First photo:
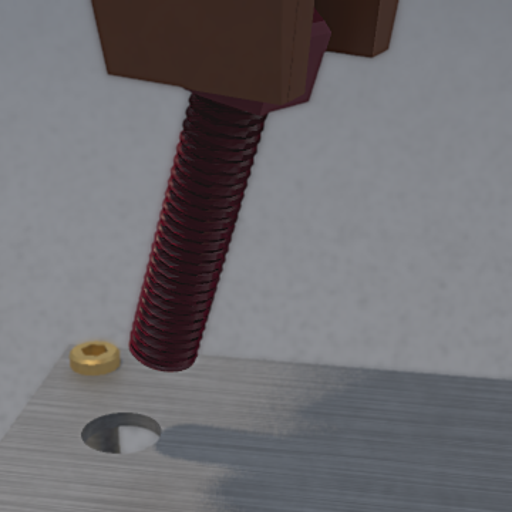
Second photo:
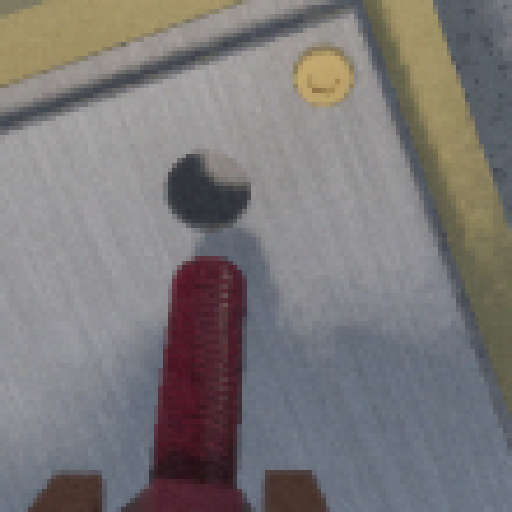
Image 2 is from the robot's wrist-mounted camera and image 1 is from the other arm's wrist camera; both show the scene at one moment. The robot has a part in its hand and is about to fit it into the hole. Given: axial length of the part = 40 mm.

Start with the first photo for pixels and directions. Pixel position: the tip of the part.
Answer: [161, 351]

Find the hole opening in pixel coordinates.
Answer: [121, 432]

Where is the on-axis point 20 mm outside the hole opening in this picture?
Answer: [110, 273]

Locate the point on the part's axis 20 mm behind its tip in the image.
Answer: [204, 194]

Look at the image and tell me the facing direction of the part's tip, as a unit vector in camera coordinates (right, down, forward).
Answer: [-0.24, 0.74, 0.63]

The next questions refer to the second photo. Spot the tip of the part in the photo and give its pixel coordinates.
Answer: [209, 283]

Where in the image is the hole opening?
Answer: [207, 191]

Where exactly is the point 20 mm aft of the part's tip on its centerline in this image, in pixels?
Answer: [197, 425]

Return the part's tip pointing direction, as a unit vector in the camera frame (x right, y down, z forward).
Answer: [0.01, -0.58, 0.82]

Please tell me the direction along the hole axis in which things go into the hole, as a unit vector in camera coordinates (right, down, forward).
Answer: [0.01, -0.30, 0.95]

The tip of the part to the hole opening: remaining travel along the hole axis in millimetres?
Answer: 12 mm

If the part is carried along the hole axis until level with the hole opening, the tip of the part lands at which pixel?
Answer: [215, 241]

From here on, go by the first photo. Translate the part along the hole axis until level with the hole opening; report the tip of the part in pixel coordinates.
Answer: [166, 442]

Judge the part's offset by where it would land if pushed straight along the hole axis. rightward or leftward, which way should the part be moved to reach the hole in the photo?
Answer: leftward

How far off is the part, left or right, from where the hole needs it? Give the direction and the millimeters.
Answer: 5 mm right

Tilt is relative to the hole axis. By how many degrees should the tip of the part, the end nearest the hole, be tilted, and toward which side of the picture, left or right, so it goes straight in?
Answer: 14° to the right

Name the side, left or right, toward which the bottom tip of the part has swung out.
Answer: left

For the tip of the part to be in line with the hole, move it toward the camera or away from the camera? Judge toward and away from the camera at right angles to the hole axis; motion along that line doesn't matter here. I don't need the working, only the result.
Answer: Away

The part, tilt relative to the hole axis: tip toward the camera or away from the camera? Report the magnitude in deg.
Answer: Away, 11°

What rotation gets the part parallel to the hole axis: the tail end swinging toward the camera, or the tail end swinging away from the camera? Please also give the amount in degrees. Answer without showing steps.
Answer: Away, 11°

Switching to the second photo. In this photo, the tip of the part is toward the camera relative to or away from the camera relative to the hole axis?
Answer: Away

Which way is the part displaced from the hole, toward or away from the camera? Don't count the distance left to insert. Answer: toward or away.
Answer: away
